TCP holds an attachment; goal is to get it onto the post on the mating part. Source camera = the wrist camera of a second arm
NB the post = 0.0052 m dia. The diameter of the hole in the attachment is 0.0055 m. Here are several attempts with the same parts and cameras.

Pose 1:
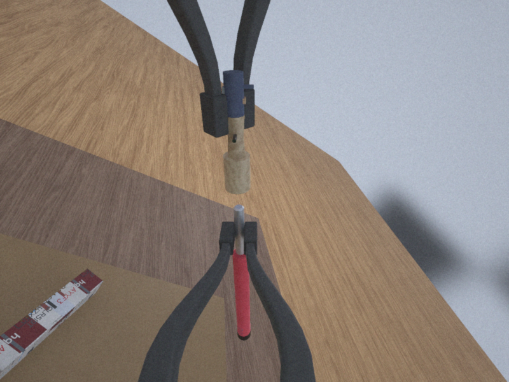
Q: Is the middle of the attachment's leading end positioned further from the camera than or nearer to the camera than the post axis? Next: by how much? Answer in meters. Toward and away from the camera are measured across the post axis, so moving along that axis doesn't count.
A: 0.0000 m
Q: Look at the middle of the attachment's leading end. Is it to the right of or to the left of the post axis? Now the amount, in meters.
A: 0.0000 m
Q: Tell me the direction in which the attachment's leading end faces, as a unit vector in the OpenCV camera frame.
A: [0.00, 0.83, 0.55]

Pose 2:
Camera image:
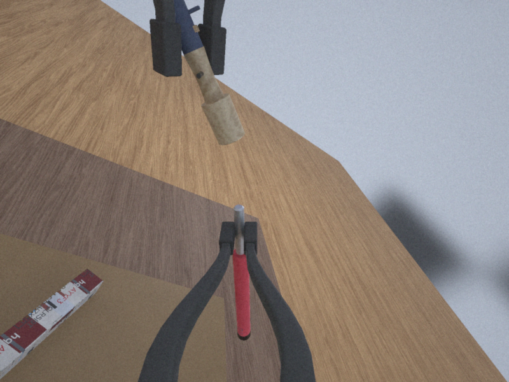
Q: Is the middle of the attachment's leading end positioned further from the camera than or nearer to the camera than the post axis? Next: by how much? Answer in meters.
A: nearer, 0.0010 m
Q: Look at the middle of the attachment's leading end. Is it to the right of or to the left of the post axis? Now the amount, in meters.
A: left, 0.0016 m
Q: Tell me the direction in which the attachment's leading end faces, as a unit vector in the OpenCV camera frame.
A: [0.35, 0.80, 0.49]

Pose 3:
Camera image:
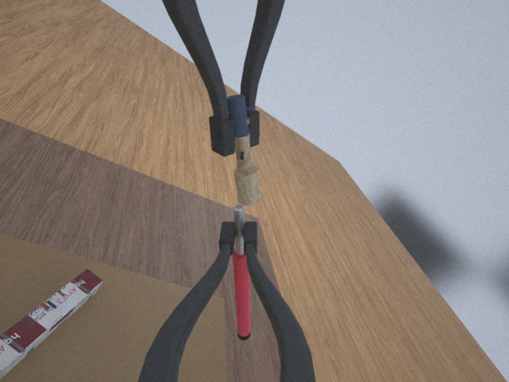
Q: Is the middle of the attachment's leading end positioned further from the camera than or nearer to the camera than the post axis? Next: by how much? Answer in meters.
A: further, 0.0049 m
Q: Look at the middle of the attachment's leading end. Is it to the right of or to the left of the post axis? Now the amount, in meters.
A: right, 0.0055 m
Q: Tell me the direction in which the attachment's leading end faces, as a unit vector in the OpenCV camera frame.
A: [0.10, 0.84, 0.53]

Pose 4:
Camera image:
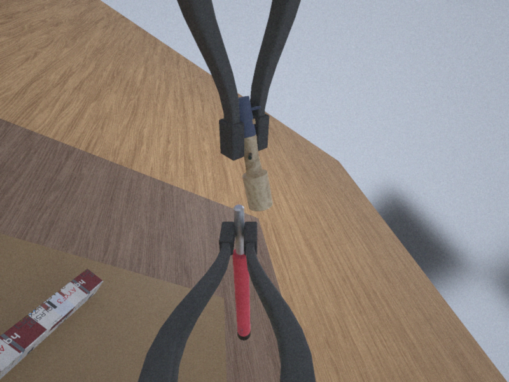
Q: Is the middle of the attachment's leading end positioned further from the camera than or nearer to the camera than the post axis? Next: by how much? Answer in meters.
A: nearer, 0.0016 m
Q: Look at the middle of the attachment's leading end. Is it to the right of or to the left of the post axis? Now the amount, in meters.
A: right, 0.0107 m
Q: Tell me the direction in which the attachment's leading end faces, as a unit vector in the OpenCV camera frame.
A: [0.18, 0.90, 0.40]

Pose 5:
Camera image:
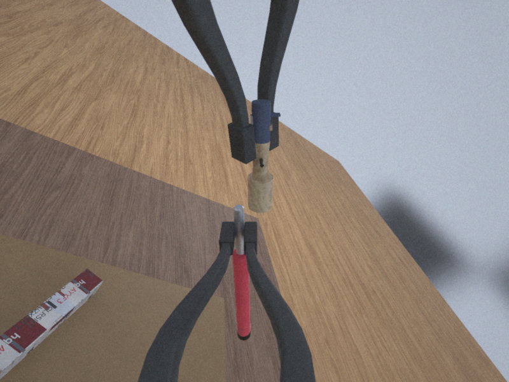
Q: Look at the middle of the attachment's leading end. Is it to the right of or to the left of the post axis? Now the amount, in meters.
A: right, 0.0104 m
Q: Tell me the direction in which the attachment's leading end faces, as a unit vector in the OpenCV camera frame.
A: [0.00, 0.83, 0.55]

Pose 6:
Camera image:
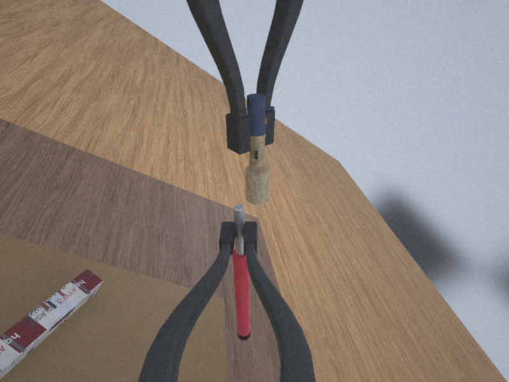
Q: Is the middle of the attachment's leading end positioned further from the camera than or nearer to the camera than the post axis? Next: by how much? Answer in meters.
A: further, 0.0054 m
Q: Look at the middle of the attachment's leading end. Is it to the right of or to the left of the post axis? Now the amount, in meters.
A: right, 0.0094 m
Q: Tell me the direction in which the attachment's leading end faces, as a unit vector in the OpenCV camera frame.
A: [0.02, 0.84, 0.55]

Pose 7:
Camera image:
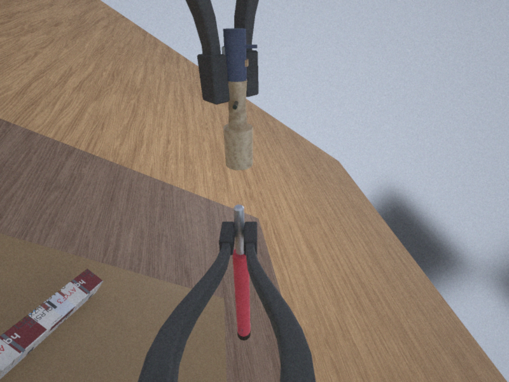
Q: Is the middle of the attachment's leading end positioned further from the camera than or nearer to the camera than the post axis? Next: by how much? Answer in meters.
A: nearer, 0.0023 m
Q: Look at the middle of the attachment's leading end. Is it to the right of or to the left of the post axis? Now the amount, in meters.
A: right, 0.0011 m
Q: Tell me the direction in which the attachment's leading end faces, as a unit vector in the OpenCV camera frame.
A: [0.00, 0.83, 0.55]

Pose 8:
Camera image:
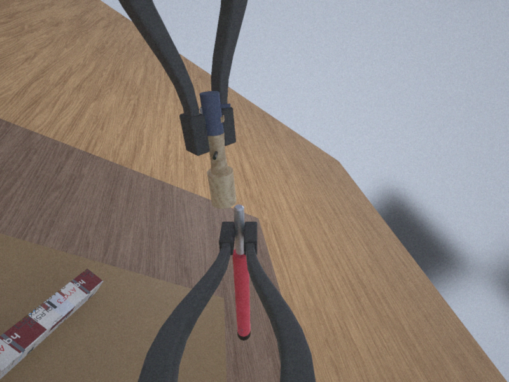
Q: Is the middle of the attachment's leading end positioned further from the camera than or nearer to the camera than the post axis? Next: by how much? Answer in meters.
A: nearer, 0.0005 m
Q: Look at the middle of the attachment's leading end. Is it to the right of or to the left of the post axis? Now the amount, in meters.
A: left, 0.0068 m
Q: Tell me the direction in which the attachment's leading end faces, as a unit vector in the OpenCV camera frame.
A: [0.05, 0.85, 0.52]
